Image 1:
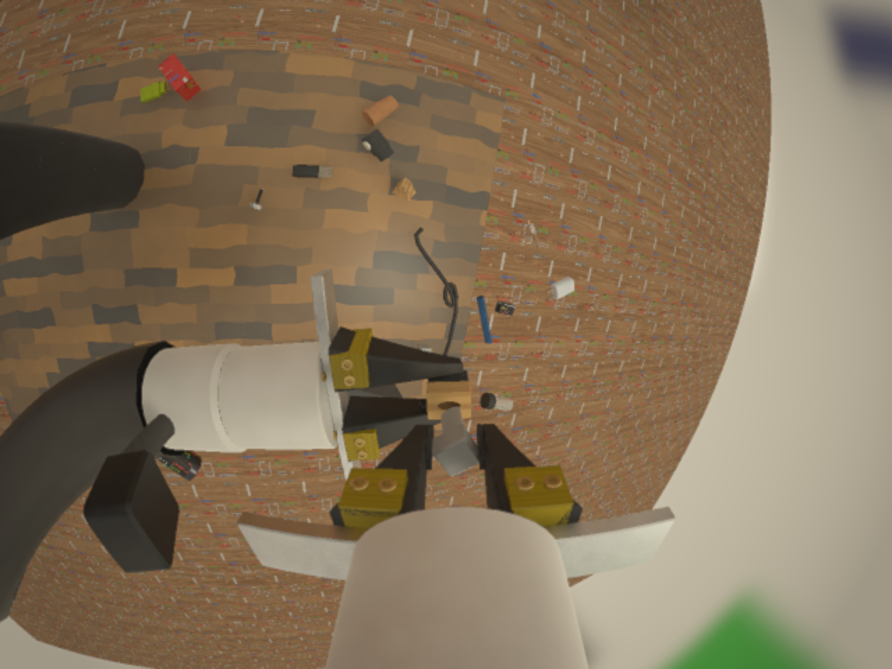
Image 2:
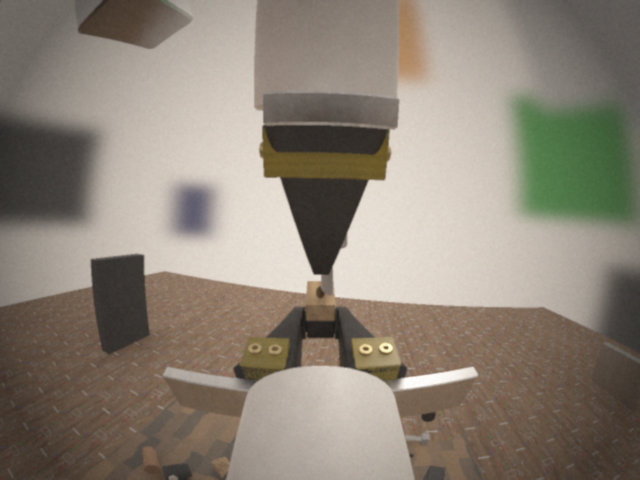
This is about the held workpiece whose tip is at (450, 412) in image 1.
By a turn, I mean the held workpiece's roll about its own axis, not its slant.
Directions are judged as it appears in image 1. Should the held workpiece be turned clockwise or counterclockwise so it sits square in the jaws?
clockwise
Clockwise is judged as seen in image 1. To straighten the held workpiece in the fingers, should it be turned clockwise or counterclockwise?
clockwise
